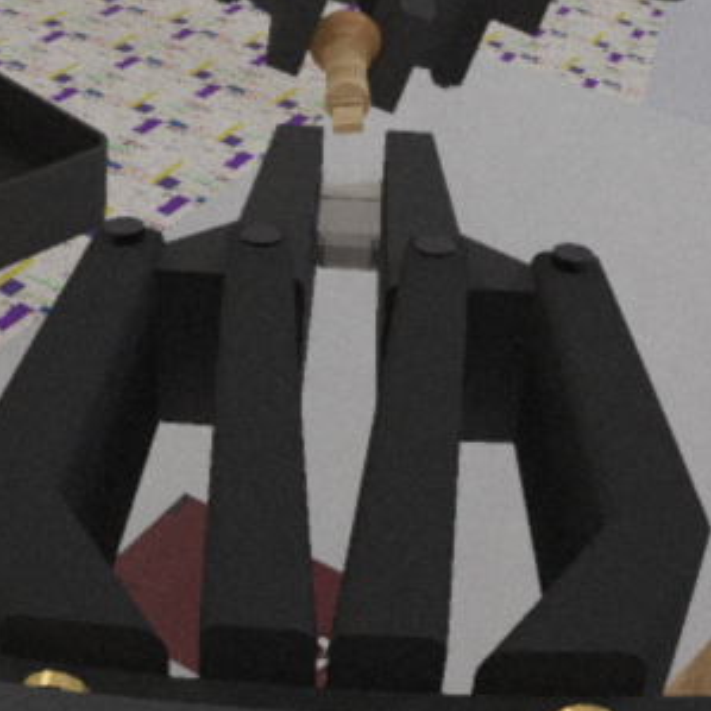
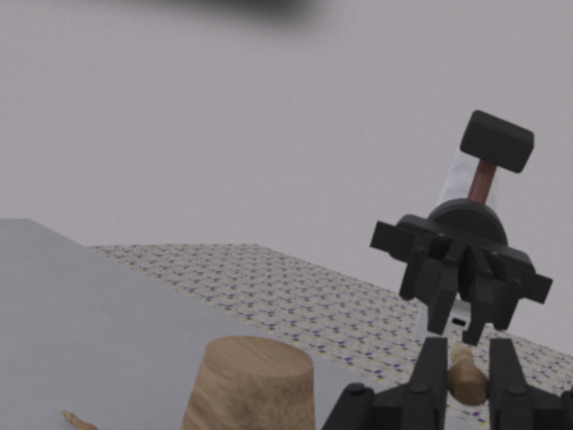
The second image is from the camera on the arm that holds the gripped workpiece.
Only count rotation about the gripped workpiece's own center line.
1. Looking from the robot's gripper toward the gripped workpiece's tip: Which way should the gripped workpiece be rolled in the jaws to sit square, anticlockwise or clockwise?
Anticlockwise
